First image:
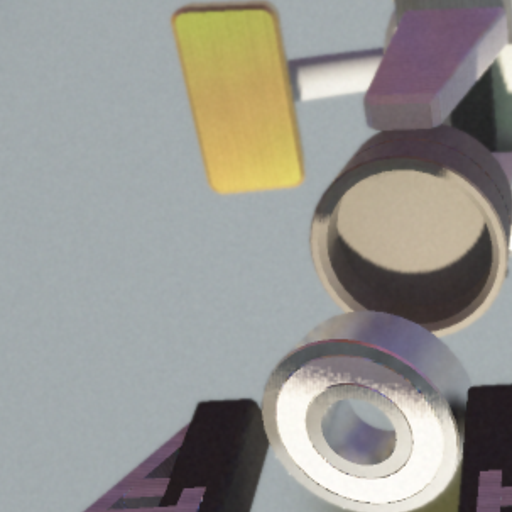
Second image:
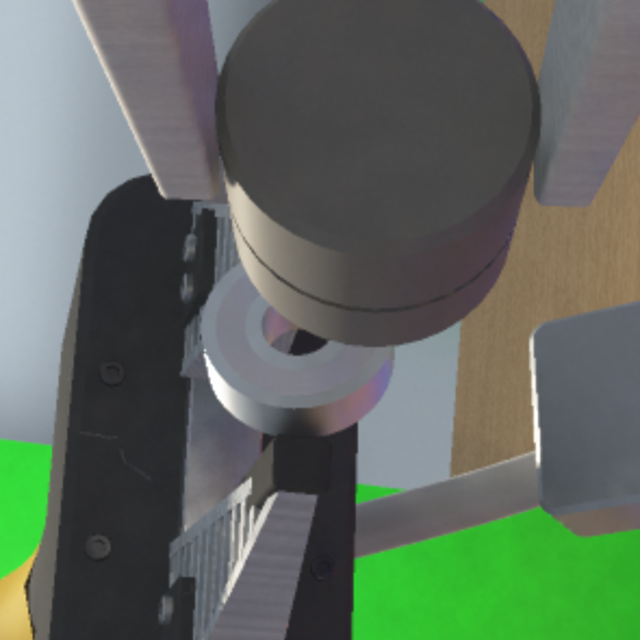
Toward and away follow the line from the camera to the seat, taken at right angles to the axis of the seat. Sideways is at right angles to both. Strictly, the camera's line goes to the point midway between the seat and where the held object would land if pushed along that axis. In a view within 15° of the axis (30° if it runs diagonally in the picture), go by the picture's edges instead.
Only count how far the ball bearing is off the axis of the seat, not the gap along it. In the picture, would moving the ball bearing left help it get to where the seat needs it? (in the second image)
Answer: No
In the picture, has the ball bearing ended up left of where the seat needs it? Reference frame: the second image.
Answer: Yes
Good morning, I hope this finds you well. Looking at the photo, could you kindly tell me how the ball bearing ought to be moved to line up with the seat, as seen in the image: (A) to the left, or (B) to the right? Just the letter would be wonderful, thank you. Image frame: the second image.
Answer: B
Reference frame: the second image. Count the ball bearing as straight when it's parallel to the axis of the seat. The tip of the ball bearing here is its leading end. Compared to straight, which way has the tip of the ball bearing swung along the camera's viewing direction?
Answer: Away from the camera
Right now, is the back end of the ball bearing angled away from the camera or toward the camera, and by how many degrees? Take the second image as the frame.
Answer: Toward the camera, 10 degrees
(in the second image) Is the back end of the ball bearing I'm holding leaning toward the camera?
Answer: Yes.
